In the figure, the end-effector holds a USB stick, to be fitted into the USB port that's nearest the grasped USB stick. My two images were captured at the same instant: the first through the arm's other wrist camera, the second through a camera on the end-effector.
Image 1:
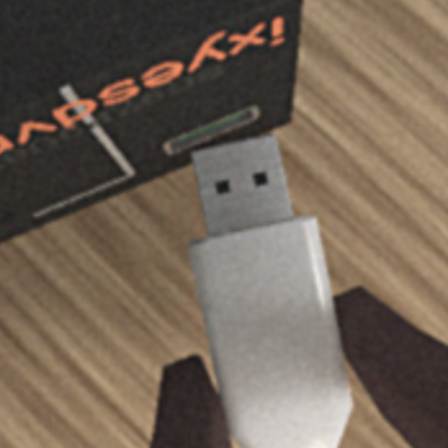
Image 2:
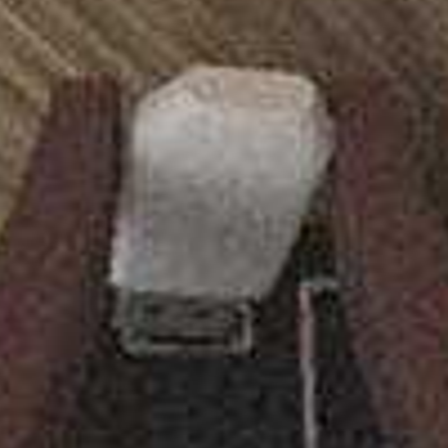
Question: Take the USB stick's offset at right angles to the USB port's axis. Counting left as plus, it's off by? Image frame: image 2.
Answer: 1.9 mm
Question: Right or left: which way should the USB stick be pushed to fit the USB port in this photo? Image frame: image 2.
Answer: It should be pushed to the right.
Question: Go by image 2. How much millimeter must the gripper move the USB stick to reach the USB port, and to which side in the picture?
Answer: 1.9 mm to the right
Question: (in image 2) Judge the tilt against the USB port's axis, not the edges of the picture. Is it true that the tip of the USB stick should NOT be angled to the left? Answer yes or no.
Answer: yes
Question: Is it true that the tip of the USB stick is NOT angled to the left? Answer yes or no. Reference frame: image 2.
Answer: no
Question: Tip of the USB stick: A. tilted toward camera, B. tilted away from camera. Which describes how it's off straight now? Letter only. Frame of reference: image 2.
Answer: A
